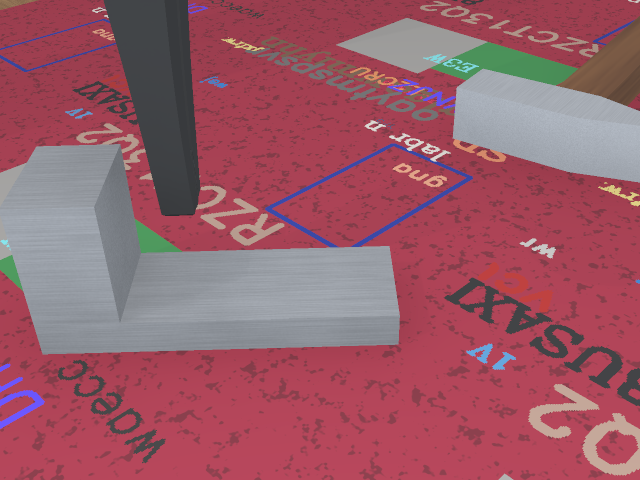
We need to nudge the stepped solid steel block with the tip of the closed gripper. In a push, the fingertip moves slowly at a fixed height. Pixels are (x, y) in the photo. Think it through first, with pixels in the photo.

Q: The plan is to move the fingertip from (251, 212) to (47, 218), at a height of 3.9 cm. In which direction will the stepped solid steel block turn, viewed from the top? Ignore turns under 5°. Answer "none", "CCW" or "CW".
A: Center of mass: (159, 269)
The line of the push goes through the center of mass.
That leaves almost no lever to turn it.
Answer: none
